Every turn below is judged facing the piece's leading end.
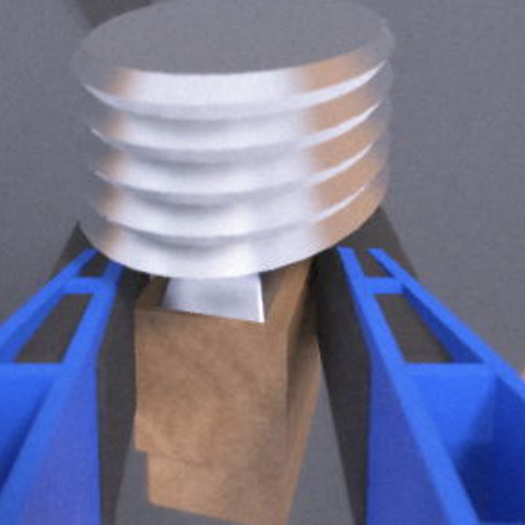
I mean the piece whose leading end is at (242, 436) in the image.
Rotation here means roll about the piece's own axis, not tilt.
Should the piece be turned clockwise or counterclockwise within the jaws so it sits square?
Clockwise
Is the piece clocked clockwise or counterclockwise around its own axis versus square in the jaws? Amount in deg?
15.1 degrees counterclockwise
